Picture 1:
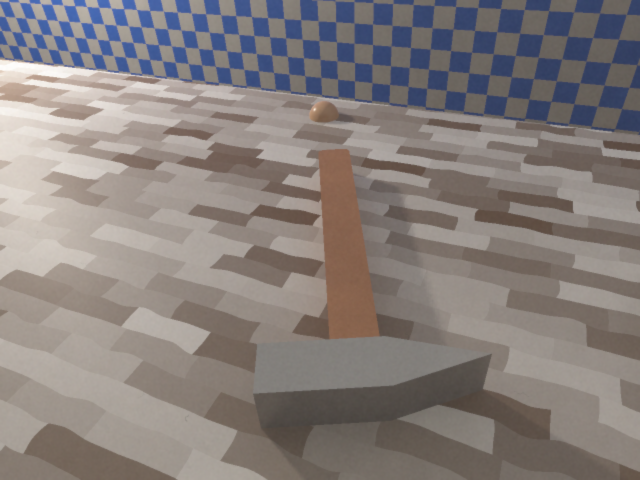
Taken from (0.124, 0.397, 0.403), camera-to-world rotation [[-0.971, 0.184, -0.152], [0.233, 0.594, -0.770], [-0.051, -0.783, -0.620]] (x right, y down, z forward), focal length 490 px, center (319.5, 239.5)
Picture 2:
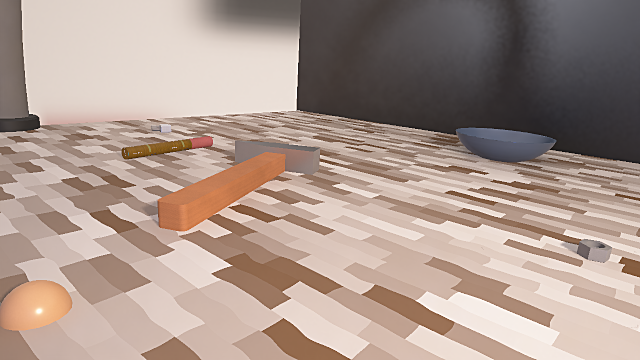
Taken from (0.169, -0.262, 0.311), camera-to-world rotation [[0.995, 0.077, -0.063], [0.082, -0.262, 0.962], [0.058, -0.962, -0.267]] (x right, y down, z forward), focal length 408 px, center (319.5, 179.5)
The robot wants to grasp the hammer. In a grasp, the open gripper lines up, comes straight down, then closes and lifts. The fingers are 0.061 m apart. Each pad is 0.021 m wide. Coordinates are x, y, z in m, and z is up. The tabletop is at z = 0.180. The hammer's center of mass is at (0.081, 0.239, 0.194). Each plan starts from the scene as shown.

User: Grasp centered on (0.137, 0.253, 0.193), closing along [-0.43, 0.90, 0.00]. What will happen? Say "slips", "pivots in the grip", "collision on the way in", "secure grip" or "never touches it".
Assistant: slips

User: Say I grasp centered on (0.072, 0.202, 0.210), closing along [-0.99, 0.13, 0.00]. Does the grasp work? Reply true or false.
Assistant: false
